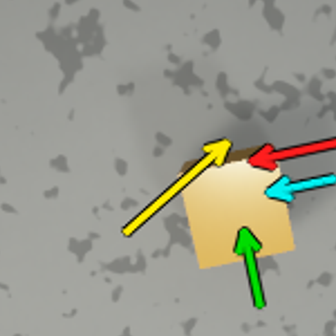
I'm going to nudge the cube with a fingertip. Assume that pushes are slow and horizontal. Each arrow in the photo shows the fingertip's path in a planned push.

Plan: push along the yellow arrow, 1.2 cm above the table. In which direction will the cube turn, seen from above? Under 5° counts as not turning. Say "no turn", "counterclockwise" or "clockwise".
clockwise
